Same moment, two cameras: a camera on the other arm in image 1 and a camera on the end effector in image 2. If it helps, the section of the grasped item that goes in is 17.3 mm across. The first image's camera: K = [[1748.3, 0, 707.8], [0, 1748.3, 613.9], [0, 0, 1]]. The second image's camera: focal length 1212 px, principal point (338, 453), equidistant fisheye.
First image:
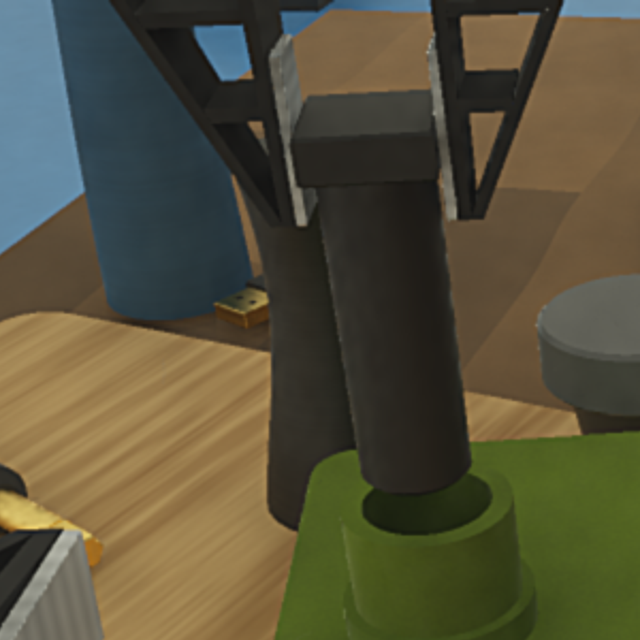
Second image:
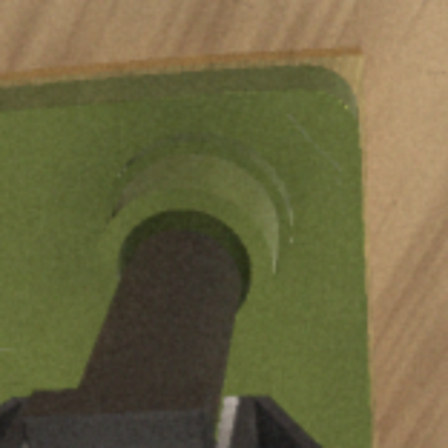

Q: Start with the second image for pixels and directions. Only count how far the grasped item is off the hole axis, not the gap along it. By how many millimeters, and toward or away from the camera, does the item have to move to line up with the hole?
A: 1 mm away from the camera.
